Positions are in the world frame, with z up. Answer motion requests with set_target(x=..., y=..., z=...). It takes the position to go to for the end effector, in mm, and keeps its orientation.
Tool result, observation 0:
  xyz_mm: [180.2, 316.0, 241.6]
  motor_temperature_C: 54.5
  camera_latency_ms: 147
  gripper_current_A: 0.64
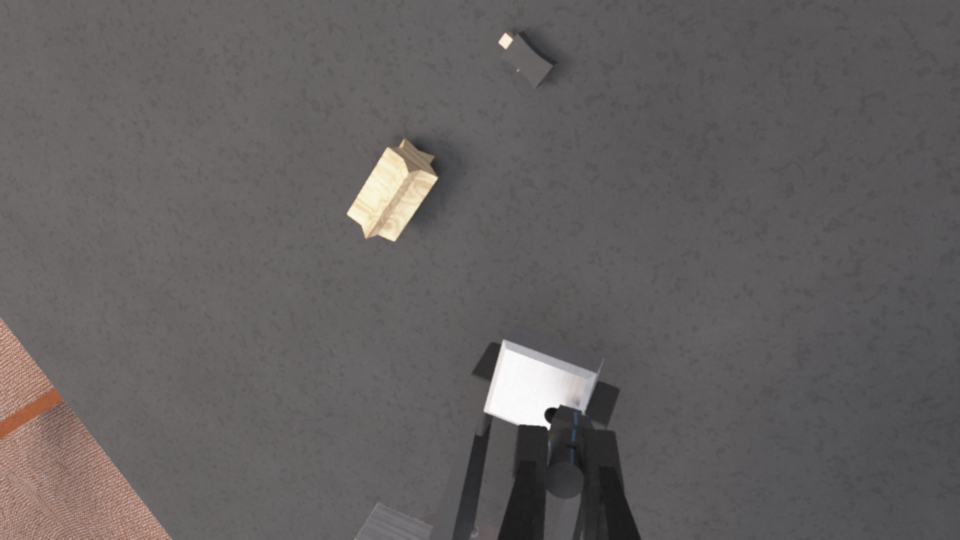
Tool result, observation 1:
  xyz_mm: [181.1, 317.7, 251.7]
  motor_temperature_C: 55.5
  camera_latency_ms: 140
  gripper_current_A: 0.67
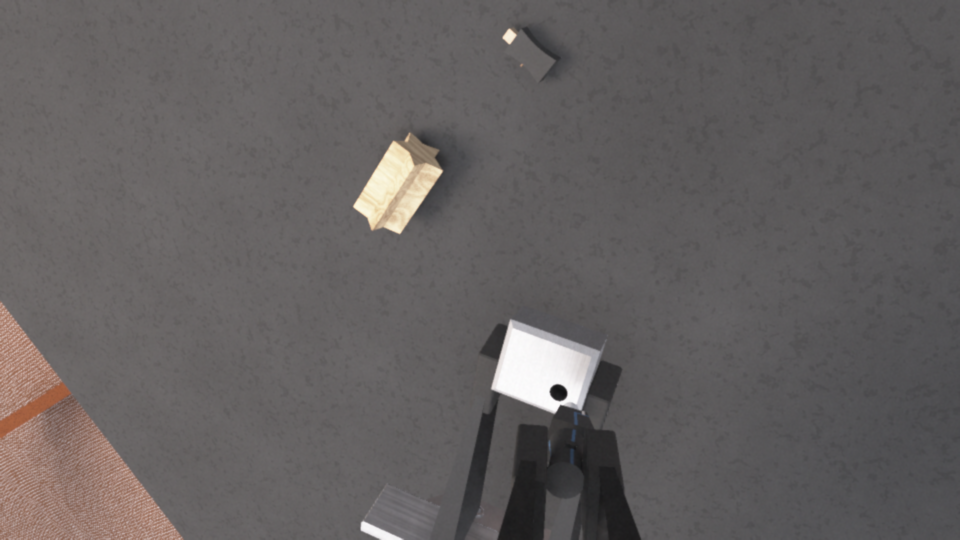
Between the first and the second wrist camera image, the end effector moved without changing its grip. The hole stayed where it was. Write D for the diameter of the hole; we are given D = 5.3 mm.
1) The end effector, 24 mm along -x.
set_target(x=157.1, y=317.7, z=251.7)
